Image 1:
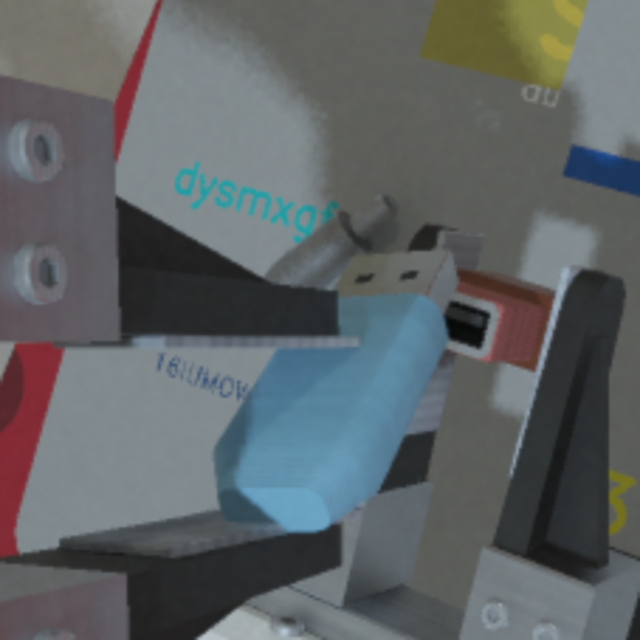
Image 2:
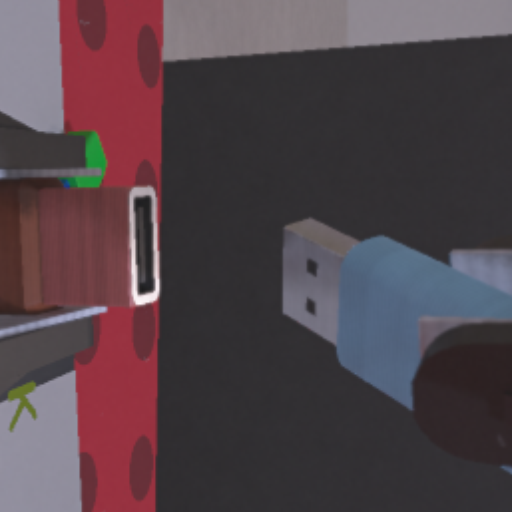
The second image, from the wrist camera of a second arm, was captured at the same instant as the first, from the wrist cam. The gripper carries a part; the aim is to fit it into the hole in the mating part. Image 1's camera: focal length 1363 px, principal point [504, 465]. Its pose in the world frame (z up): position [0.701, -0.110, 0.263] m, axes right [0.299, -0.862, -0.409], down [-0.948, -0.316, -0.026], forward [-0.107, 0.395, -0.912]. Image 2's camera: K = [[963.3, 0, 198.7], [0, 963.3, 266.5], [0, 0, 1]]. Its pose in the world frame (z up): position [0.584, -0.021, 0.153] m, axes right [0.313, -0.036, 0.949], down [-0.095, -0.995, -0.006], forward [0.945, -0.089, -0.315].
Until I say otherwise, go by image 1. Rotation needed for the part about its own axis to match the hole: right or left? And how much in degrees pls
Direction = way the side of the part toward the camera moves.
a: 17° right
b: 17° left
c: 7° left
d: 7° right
a

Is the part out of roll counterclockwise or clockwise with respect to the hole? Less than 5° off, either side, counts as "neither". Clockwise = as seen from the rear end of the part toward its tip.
counterclockwise

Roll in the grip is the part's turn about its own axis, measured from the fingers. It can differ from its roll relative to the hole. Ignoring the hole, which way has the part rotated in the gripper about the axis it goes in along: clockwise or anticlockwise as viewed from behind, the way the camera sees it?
anticlockwise

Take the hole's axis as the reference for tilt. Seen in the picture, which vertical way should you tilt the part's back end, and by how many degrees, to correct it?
Up, 32°

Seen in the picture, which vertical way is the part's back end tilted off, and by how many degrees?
Down, 32°

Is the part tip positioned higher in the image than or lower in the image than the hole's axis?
higher

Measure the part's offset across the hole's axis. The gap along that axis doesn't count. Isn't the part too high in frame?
Yes

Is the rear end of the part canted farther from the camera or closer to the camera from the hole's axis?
closer

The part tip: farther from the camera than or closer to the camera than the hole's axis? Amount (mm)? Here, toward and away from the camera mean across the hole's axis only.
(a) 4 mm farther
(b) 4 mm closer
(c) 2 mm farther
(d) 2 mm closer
b
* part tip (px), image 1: [405, 268]
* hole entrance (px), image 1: [444, 317]
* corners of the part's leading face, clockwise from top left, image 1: [352, 255], [451, 247], [460, 282], [362, 289]
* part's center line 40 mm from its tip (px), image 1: [284, 489]
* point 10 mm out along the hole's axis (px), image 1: [405, 316]
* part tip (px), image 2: [296, 265]
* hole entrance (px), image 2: [144, 245]
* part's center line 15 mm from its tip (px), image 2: [380, 311]
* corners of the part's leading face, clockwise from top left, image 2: [282, 225], [311, 216], [308, 302], [281, 312]
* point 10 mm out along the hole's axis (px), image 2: [216, 245]
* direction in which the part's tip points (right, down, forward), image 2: [-0.56, -0.35, 0.75]
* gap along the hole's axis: 18 mm
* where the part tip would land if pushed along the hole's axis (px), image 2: [167, 264]
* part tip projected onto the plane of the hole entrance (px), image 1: [477, 275]

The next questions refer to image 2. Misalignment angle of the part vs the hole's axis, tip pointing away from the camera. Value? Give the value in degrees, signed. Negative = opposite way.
+29

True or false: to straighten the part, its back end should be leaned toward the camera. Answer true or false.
false
